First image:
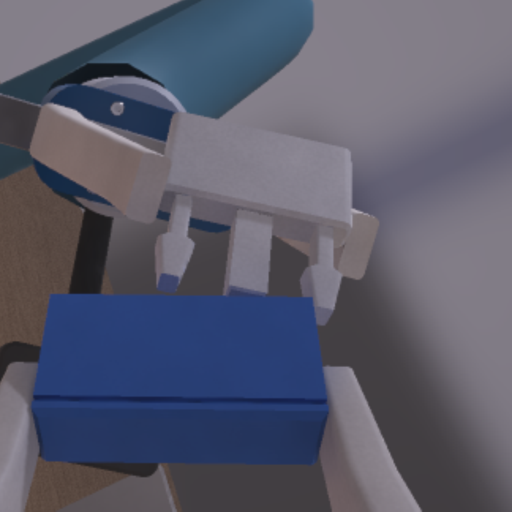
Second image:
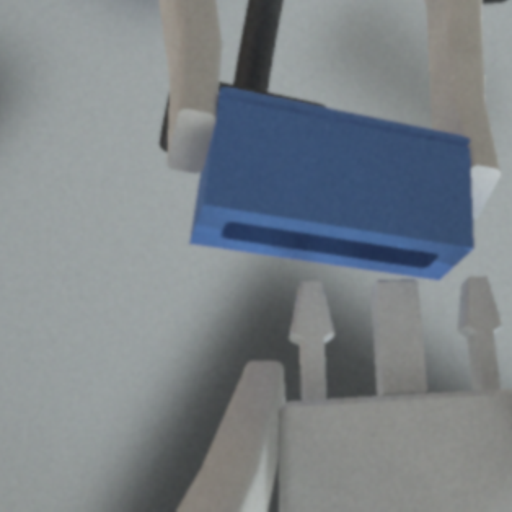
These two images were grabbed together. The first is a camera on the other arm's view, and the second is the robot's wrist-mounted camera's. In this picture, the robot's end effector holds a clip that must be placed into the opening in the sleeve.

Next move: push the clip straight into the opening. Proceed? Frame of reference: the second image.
No. Tilt the clip's back end 5° to the left and 7° nearer to the camera, pivoting on its leading end. Roll it 10° clockwise, as seen from its back end. Move the clip 11.2 mm to the left and 4.7 mm nearer to the camera. Then guide it straight in.
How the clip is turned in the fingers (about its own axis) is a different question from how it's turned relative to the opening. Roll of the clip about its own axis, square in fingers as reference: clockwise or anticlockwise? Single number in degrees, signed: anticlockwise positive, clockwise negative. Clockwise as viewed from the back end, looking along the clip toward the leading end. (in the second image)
-11
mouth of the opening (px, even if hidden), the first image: (181, 322)
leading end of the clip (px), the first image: (244, 299)
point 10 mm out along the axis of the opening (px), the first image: (181, 281)
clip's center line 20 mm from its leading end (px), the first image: (252, 218)
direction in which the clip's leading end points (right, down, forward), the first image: [-0.13, 0.71, -0.69]
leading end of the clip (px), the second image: (393, 283)
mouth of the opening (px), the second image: (332, 246)
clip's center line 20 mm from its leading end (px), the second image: (402, 399)
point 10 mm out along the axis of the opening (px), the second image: (329, 300)
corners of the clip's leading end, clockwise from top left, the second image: (300, 281), (488, 275), (479, 284), (298, 290)
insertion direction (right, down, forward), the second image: [0.01, -0.85, 0.52]
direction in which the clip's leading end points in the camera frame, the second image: [-0.08, -0.91, 0.41]
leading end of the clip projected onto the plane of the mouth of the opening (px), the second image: (394, 258)
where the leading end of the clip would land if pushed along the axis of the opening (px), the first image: (245, 319)
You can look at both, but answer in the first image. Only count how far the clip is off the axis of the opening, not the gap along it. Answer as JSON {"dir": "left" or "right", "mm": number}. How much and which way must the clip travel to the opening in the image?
{"dir": "left", "mm": 12.1}
